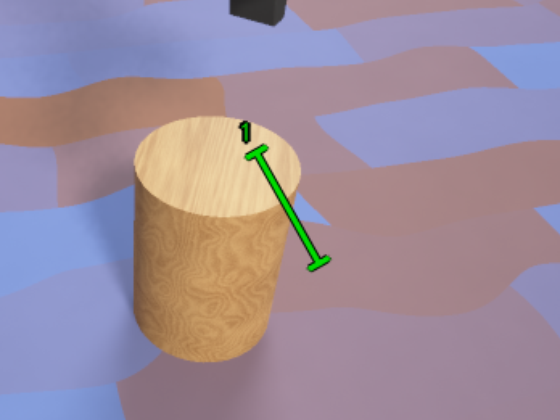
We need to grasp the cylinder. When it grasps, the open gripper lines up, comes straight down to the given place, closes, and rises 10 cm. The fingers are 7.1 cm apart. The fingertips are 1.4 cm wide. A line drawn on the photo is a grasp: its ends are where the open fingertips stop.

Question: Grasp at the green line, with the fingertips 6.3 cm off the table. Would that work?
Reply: No
